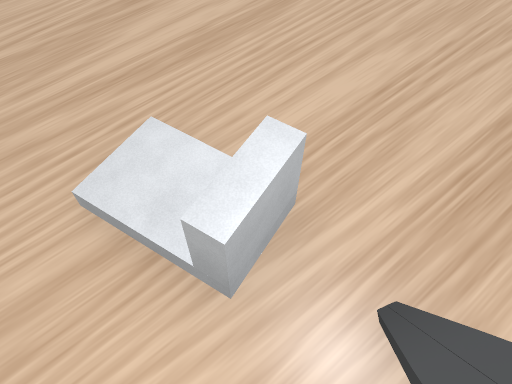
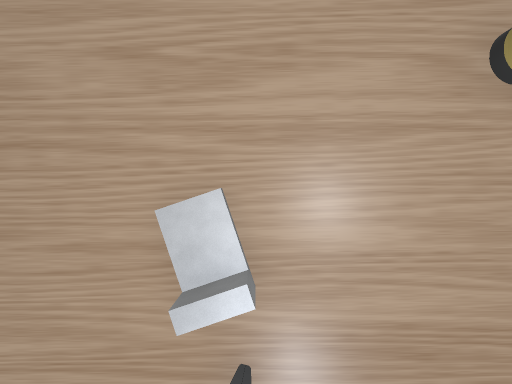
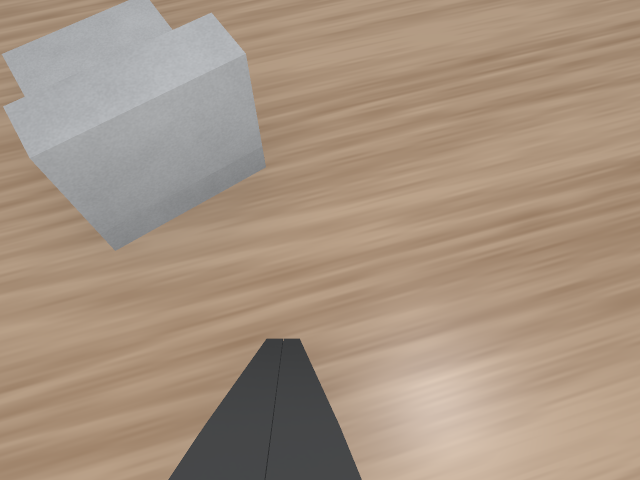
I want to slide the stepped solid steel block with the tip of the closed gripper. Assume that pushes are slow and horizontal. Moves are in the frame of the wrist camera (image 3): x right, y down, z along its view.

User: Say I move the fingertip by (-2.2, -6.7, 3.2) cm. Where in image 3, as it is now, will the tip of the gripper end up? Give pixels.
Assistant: (227, 127)

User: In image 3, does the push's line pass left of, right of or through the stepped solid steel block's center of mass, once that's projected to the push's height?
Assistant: Right of it

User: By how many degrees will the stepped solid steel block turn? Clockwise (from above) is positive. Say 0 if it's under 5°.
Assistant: -20

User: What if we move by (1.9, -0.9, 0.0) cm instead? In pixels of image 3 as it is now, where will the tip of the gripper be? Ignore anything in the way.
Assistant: (351, 312)

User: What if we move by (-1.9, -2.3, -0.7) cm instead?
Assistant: (209, 262)

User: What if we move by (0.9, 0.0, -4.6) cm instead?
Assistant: (317, 399)
